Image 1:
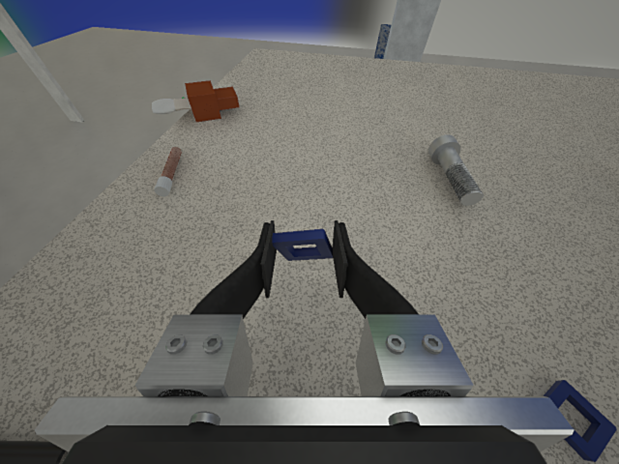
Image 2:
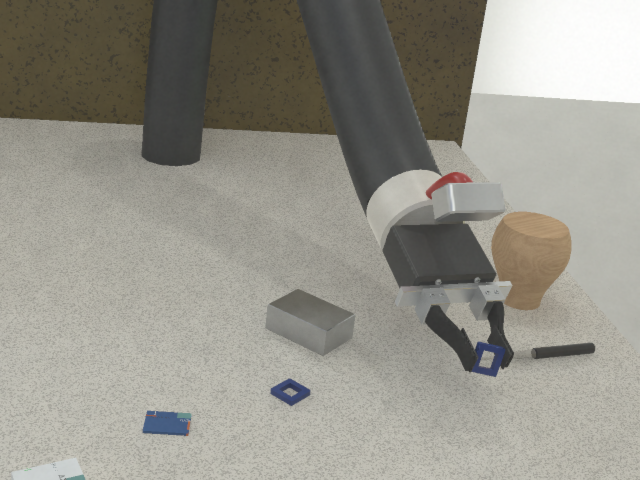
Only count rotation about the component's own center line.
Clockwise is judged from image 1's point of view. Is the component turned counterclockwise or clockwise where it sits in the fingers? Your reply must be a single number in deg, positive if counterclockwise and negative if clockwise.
15
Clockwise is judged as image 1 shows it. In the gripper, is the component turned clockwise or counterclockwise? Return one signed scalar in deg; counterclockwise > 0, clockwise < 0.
15
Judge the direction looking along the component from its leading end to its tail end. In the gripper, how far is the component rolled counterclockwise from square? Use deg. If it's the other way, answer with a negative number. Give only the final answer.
-15
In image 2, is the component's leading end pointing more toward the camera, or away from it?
Toward
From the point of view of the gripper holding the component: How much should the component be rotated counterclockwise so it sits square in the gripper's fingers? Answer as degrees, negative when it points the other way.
-15
